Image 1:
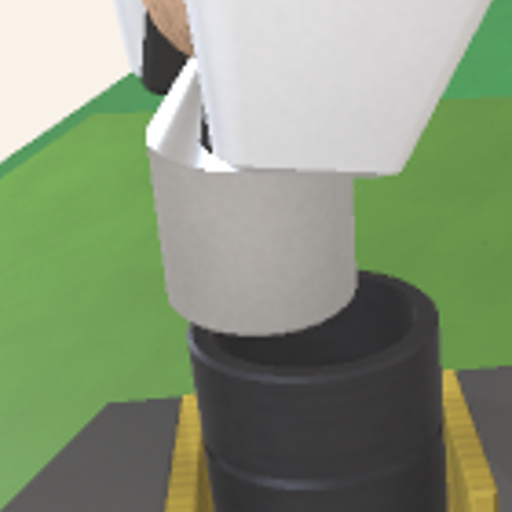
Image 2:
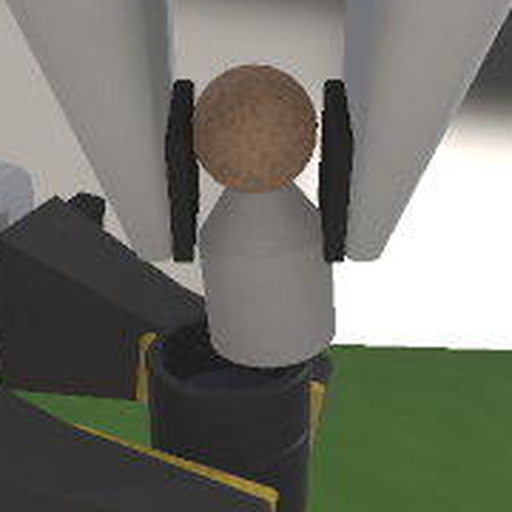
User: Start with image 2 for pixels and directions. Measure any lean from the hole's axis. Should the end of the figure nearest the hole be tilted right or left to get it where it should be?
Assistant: left
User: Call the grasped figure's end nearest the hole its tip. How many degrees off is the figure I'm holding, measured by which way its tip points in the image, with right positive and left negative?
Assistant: 5°
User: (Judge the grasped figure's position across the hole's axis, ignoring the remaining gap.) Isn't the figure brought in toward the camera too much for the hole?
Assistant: No
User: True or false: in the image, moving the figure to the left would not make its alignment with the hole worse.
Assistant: True
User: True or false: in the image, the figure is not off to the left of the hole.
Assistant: True
